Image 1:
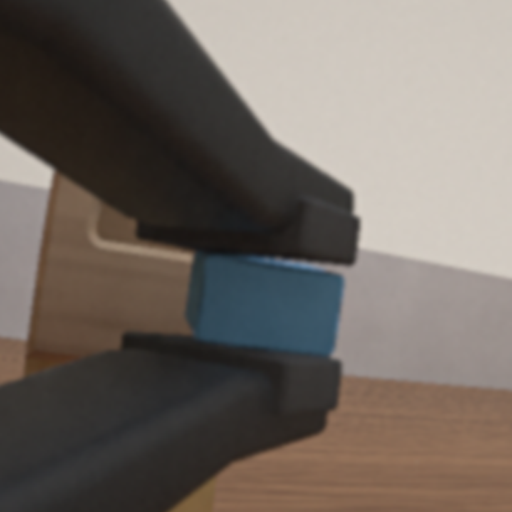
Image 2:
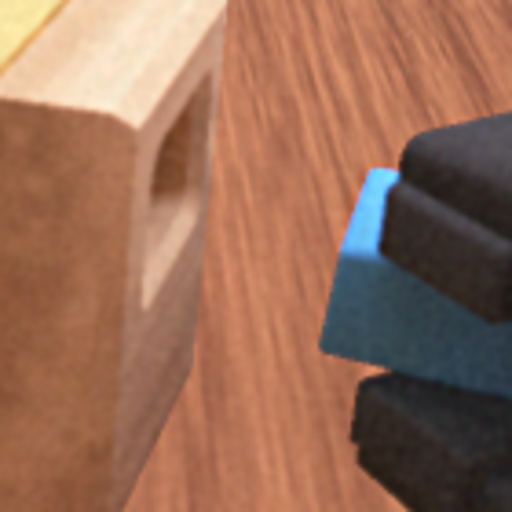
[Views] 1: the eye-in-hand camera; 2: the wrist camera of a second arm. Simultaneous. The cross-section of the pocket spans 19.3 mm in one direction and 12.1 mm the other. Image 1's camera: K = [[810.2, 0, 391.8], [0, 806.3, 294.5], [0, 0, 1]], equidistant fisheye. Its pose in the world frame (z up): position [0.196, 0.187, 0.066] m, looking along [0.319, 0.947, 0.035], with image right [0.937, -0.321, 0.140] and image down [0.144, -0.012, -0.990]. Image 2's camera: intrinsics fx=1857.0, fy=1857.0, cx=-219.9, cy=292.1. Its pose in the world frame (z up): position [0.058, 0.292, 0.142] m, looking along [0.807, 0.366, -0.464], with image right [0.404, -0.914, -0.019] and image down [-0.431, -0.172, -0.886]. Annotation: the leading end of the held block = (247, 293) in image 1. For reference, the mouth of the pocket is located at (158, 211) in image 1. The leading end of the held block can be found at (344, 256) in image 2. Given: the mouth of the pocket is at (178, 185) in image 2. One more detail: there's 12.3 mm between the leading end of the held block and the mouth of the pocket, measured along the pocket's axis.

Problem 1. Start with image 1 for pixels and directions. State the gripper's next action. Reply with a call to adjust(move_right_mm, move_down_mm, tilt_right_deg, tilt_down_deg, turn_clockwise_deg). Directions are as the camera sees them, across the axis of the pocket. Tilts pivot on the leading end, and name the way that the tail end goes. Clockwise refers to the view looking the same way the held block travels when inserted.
adjust(-13.1, -13.2, 0, -4, 1)
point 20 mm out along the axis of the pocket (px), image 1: (163, 198)
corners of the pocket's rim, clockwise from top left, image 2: (210, 77), (198, 206), (144, 301), (156, 162)
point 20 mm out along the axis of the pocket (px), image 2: (431, 224)
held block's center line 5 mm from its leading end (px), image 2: (401, 269)
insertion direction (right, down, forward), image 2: [-0.91, -0.17, 0.37]
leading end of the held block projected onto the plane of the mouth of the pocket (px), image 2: (206, 234)
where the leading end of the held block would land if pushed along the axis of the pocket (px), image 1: (236, 292)
